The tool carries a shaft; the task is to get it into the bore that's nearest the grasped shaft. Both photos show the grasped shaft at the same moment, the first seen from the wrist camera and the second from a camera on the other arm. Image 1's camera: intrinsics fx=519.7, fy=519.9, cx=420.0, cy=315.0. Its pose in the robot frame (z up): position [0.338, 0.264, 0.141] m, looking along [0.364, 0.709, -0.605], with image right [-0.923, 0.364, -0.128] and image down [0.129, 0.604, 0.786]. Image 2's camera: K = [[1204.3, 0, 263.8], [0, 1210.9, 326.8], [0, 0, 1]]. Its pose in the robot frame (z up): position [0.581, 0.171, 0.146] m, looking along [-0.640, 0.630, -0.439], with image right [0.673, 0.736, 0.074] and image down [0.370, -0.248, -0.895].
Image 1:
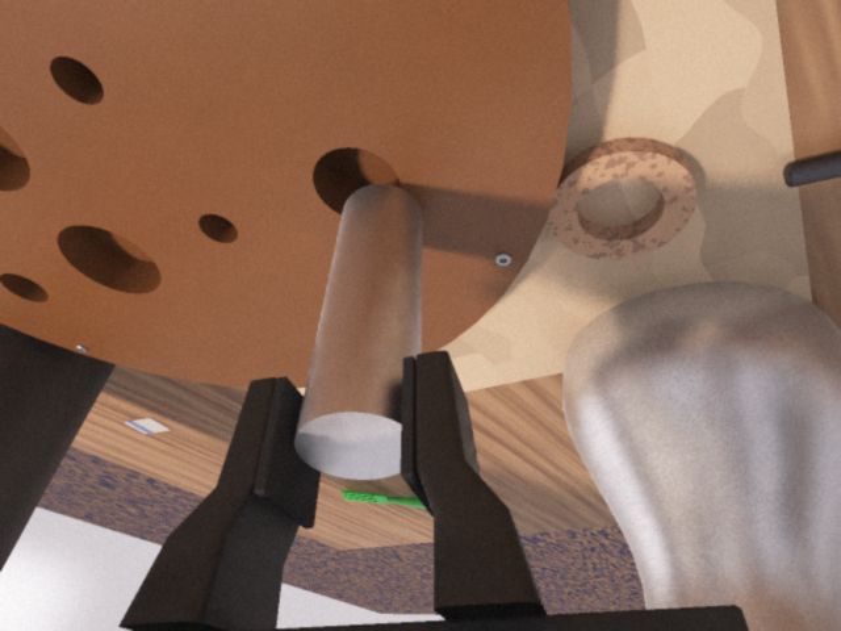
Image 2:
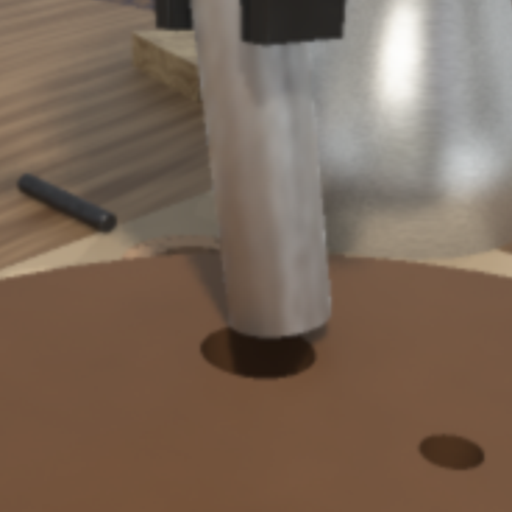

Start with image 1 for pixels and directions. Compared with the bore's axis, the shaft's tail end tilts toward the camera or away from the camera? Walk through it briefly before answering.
Tip at (382, 219)
50 mm back along its center line: (369, 341)
If it were straight, that would be at (347, 359)
The difference has a component of 19.2 px toward the camera
At about 2.27 px/mm, that's 19.2 / 2.27 = 8.5 mm
Its tail end leans asin(8.5 / 50) = 10° that way, so its tip points away from the camera
=> Toward

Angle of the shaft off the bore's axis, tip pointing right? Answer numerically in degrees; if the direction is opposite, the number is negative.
-4

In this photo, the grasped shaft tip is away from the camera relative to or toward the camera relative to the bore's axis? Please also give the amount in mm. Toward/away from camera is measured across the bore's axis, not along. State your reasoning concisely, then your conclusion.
Image 1: tip at (382, 219), bore at (357, 186)
Image 2: tip at (280, 316), bore at (258, 350)
Let g be the gap along the axis, d the offset away from image 1's camera, and s the offset to the right in image 1
s ≈ 9.9 mm
In image 1 it looks 6.6 mm out along the axis: 0.66 g + 0.75 d - 0.04 s = 6.6
In image 2 it looks 4.5 mm across the axis (right is positive): 0.99 d - 0.11 s = 4.5
Solving: g = 4.2 mm, d = 5.6 mm
=> 5.6 mm away

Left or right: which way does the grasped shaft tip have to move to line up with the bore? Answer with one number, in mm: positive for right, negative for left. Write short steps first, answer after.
Tip at (382, 219), bore at (357, 186)
Gap along the axis ≈ 4.2 mm
Pushed straight in, it lands at (385, 210)
Its miss has a component of 33.4 px right
Scale that way ≈ 3.38 px/mm
Offset = 33.4 / 3.38 = 9.9 mm
=> -9.9
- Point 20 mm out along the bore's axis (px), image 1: (342, 233)
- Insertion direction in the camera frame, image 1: [0.13, -0.79, 0.60]
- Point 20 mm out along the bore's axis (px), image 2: (264, 270)
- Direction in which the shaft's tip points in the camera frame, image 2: [0.10, 0.92, 0.38]
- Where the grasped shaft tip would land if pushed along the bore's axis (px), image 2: (279, 332)

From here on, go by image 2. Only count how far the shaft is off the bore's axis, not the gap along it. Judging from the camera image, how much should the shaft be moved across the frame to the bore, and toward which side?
4.4 mm toward the left

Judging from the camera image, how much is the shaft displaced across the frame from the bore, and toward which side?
4.4 mm toward the right
